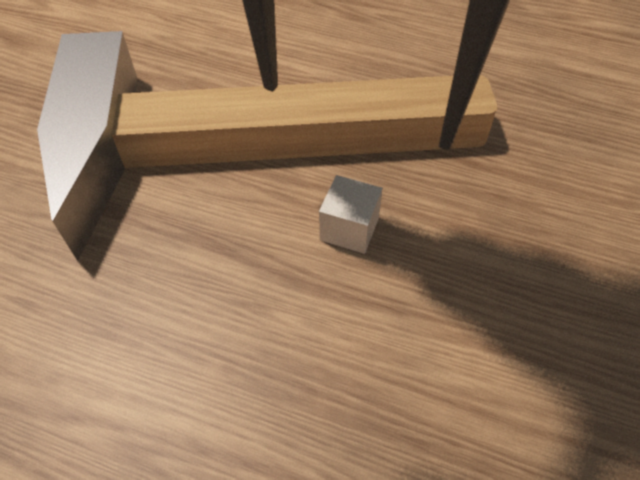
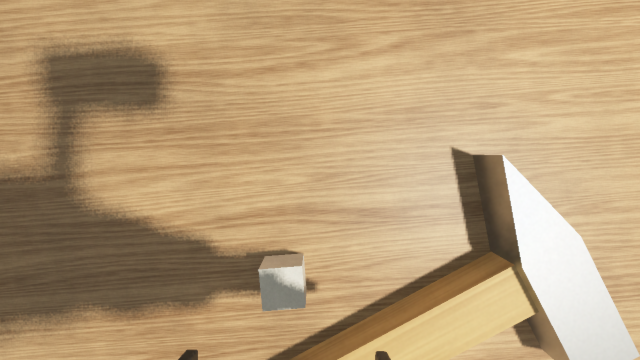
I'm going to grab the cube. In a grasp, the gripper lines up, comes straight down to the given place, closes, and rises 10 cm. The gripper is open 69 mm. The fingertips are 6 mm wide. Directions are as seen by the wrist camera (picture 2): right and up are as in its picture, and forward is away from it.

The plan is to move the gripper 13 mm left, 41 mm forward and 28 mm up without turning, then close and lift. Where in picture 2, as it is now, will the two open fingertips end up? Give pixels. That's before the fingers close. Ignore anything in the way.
(200, 258) and (336, 260)

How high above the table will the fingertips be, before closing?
14 mm

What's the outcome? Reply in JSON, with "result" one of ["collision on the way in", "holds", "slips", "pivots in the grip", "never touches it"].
{"result": "slips"}

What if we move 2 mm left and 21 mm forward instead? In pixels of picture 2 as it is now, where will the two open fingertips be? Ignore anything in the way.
(210, 331) and (364, 333)
